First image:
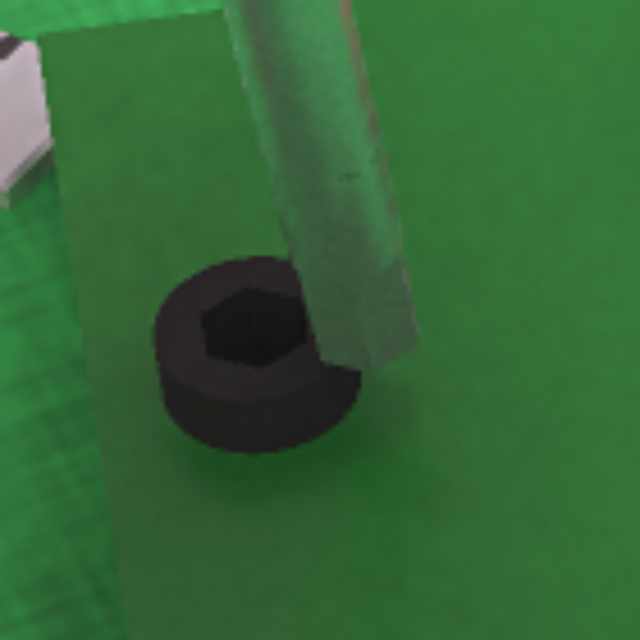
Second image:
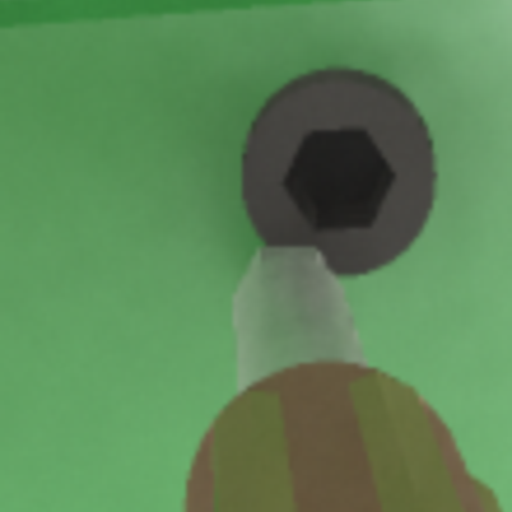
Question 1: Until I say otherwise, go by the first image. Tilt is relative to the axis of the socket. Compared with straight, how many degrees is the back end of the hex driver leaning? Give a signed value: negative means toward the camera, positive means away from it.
+2°
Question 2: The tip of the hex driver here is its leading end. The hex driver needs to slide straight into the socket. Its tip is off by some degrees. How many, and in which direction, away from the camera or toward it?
2 degrees, toward the camera.
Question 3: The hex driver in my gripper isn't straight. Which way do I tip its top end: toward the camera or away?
Toward the camera.
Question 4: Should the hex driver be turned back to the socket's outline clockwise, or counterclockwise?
counterclockwise
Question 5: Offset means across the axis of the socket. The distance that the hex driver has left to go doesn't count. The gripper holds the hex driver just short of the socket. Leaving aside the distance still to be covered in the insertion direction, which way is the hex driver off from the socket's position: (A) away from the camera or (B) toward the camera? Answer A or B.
B
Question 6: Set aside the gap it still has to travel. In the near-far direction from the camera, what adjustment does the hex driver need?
Move it farther from the camera.
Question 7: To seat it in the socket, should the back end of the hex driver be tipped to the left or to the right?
right
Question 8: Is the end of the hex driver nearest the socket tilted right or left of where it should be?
right
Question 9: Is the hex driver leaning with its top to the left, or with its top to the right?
Top to the left
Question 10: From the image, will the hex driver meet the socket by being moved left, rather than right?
Yes
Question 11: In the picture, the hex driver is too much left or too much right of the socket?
Too much right
